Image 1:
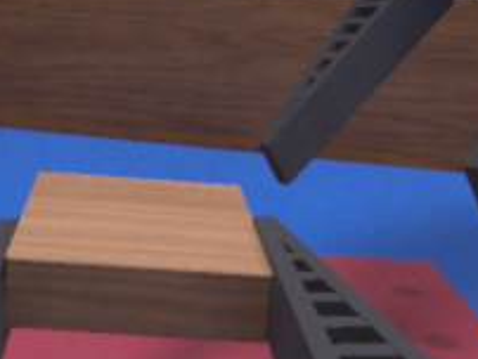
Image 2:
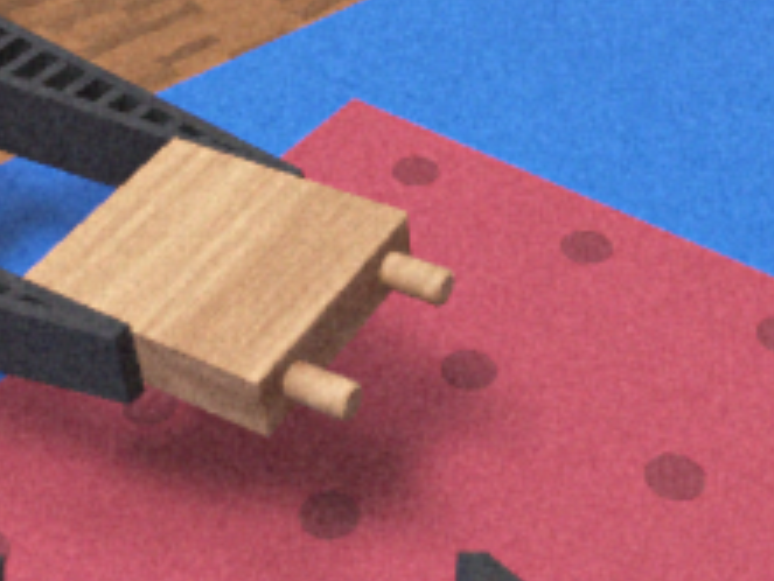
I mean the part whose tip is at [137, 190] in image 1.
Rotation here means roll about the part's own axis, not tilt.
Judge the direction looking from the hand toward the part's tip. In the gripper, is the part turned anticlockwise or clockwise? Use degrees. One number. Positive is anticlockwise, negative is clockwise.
-4.5
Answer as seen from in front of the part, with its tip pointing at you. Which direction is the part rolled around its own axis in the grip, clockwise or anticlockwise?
Anticlockwise
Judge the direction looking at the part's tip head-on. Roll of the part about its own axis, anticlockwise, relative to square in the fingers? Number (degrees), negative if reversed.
4.5
